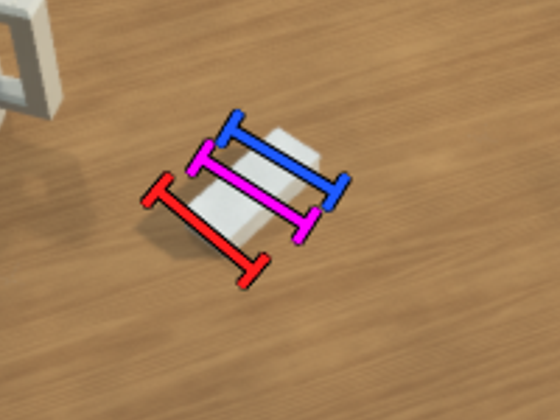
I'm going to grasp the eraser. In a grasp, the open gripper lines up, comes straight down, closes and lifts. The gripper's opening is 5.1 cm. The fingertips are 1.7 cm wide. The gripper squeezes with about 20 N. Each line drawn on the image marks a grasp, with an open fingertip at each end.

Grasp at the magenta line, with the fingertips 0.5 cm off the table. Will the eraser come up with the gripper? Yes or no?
Yes
